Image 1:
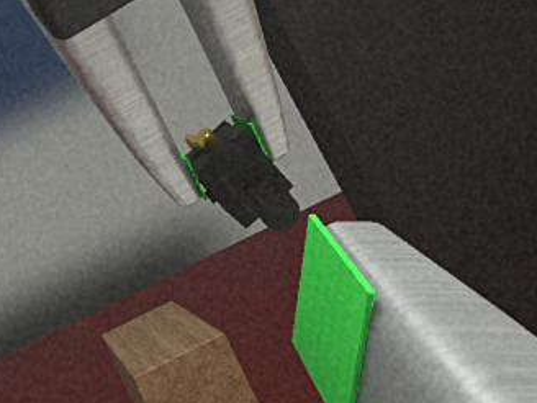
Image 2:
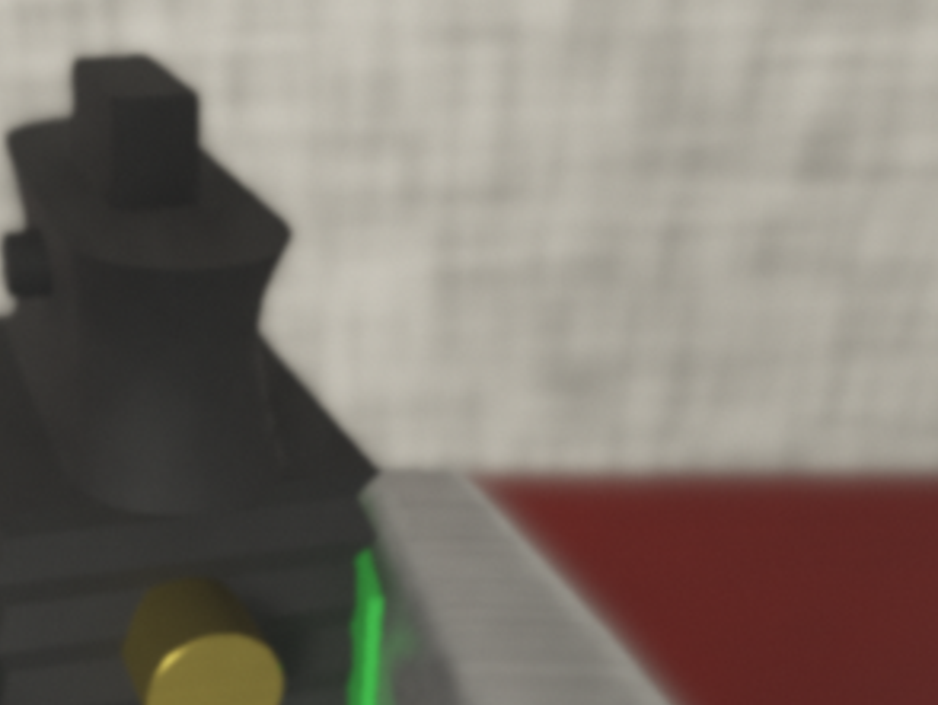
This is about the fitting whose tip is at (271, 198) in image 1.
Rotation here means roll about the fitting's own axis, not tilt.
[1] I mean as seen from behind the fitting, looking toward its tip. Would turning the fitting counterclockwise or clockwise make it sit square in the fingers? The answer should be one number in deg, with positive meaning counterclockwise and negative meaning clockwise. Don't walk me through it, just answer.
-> 15
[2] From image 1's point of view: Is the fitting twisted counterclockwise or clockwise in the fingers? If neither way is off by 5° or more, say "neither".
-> counterclockwise
